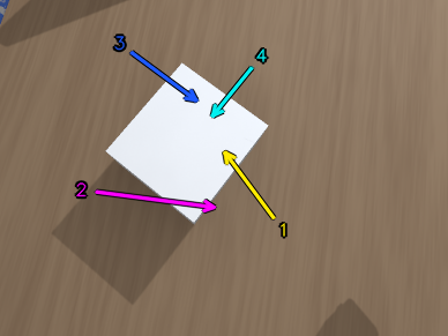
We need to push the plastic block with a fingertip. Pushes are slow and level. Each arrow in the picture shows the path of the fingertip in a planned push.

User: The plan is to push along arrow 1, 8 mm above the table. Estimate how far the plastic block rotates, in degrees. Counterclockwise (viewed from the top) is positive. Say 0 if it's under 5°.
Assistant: 6
